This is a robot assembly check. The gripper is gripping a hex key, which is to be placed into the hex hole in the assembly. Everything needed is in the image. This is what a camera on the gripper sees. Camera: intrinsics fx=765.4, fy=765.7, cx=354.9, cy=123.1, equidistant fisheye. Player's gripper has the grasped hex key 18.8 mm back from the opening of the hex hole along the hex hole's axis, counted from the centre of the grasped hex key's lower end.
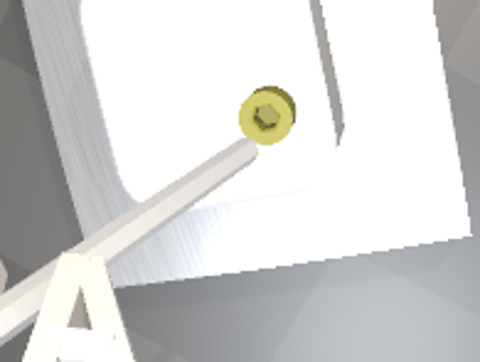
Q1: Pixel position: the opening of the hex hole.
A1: (265, 118)
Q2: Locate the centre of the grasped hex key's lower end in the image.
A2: (248, 149)
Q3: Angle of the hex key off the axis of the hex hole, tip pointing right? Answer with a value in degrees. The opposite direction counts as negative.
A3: +17
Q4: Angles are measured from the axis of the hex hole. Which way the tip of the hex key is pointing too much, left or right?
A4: It points too much to the right.
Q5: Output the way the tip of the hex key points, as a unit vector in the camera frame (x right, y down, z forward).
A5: [0.35, -0.29, 0.89]
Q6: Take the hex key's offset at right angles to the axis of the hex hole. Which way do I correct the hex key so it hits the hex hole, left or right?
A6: left
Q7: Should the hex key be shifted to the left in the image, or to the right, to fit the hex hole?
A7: It should be shifted to the left.
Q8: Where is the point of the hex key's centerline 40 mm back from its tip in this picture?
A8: (65, 275)
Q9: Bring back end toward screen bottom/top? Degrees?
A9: Toward screen top, 5°
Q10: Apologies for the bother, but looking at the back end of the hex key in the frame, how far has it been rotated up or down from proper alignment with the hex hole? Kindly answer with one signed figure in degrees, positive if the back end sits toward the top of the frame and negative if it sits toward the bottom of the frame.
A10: -5°
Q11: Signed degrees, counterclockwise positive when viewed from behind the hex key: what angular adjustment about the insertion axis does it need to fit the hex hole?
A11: +14
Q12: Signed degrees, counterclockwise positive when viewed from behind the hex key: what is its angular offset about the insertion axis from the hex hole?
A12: -14
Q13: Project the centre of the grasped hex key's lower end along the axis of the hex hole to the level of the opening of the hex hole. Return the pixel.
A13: (270, 120)
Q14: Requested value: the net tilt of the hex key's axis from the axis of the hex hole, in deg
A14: 18°
